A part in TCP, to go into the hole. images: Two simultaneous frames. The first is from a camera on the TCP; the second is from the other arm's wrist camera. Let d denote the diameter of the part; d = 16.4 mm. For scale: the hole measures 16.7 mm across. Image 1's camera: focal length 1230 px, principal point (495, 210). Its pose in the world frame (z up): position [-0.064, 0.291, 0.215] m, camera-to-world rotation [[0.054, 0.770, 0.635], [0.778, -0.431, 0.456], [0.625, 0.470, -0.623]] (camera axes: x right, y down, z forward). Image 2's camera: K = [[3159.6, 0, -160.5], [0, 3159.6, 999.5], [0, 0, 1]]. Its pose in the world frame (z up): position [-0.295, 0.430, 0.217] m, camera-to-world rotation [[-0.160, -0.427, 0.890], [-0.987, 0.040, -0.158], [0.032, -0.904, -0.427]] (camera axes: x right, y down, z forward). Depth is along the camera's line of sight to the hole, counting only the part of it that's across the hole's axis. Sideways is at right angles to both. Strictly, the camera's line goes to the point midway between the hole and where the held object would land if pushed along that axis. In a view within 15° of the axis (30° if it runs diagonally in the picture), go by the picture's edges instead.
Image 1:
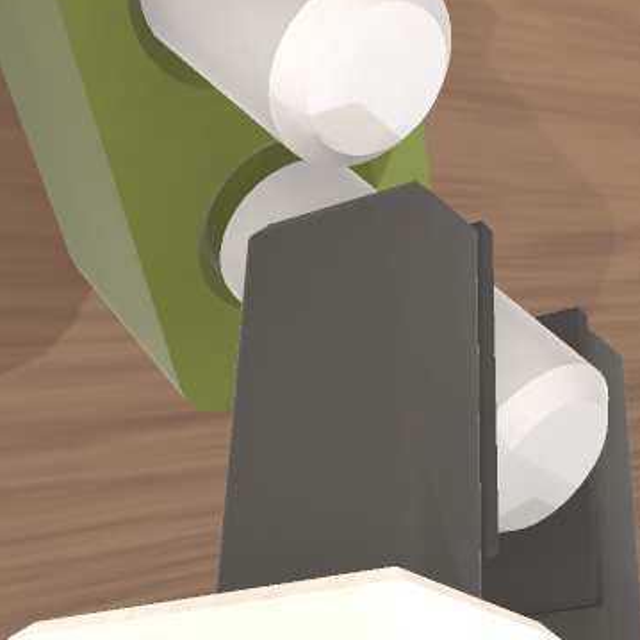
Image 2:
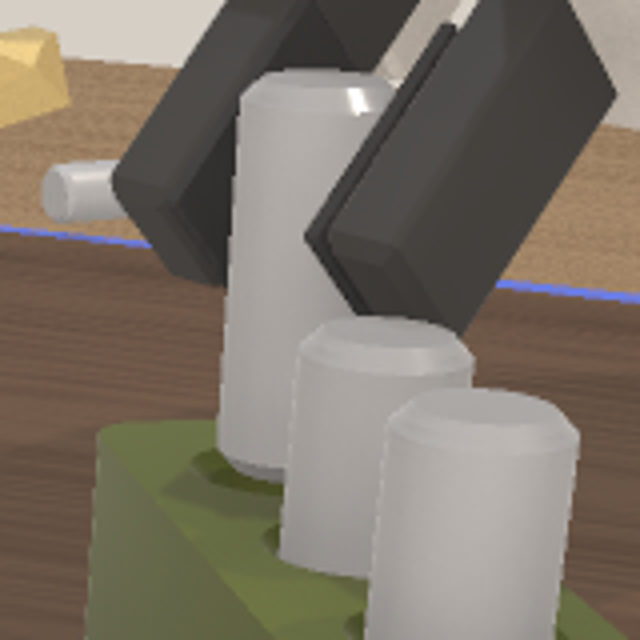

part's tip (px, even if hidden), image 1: (284, 224)
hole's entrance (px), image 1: (290, 222)
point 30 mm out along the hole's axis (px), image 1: (479, 394)
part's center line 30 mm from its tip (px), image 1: (477, 399)
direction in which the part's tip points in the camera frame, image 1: [-0.64, -0.48, 0.61]
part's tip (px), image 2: (295, 468)
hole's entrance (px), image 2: (286, 470)
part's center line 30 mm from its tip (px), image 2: (317, 173)
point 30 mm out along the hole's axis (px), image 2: (313, 176)
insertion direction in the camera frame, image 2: [-0.03, 0.90, 0.43]
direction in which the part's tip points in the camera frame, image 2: [-0.02, 0.91, 0.41]
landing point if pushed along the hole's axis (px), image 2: (294, 471)
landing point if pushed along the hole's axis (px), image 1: (283, 222)
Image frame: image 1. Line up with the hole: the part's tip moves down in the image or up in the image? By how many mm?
up, 0.5 mm
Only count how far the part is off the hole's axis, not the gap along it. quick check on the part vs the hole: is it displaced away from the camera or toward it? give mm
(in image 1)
toward the camera, 0.7 mm
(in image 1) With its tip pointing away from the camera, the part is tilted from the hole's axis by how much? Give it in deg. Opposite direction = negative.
-1.2
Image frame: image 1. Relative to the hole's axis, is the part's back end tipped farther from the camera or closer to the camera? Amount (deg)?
farther, 1.2°
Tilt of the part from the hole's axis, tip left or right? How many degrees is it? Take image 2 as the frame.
right, 1.0°
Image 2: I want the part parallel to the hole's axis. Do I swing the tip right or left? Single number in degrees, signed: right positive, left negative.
-1.0
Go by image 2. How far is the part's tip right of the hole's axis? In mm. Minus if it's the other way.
+0.9
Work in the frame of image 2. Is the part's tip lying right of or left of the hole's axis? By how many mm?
right, 0.9 mm
